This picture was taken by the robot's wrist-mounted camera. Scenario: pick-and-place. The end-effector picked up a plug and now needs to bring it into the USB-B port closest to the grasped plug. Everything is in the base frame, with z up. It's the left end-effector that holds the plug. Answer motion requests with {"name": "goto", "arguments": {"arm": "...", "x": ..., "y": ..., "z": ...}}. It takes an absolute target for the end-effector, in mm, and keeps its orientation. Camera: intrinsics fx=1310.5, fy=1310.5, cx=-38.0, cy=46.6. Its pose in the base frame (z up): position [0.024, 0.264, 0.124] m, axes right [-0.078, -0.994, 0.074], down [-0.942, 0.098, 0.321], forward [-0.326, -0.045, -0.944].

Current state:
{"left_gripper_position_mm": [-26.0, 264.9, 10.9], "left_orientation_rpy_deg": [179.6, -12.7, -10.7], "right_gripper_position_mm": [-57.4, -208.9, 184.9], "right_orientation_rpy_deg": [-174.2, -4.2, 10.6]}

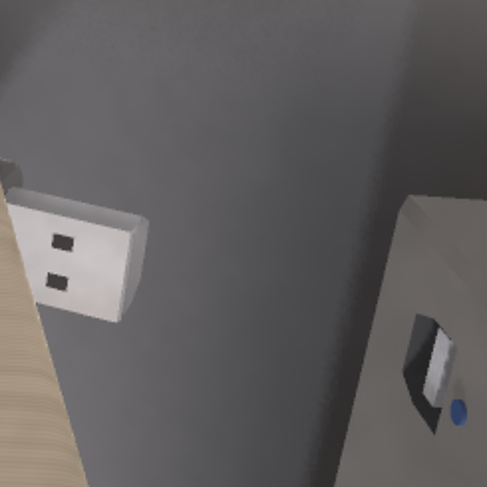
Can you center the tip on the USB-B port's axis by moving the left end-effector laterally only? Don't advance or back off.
{"name": "goto", "arguments": {"arm": "left", "x": -31.3, "y": 265.9, "z": 15.6}}
